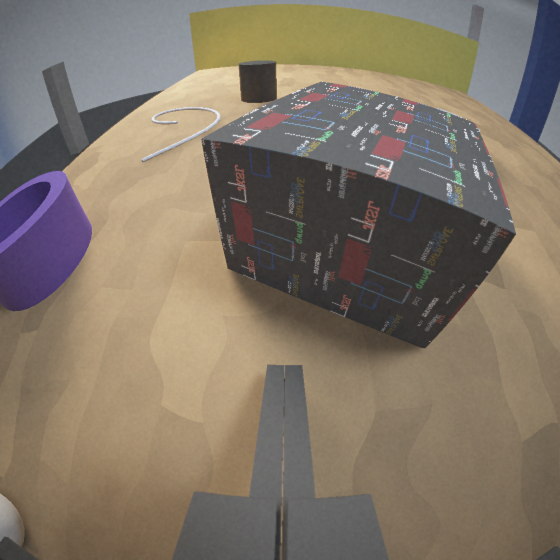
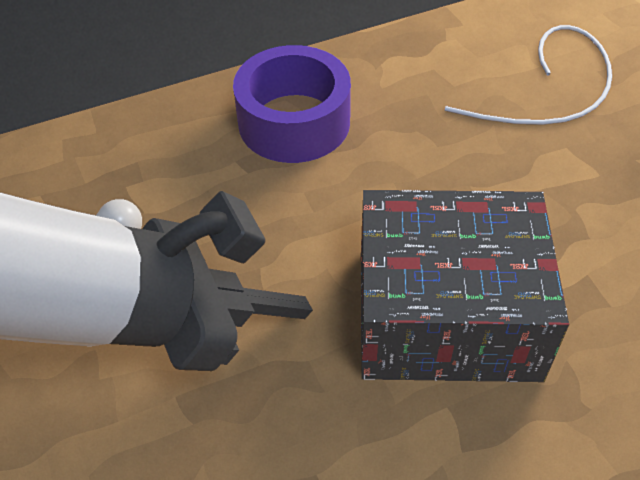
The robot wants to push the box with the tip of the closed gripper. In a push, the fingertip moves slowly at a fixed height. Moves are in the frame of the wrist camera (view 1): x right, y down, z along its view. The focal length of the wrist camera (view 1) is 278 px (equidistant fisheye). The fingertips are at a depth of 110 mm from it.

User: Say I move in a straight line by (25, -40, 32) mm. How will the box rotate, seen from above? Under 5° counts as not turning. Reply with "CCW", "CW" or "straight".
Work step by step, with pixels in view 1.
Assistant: The push goes from (284, 374) to (332, 277).
In view 1, it goes mostly up.
The center of mass is at (370, 180). Projected to the push's height, it's at (360, 224).
The push's line passes through the center of mass.
Pushing up, through the center of mass, slides it with almost no turn.
Answer: straight
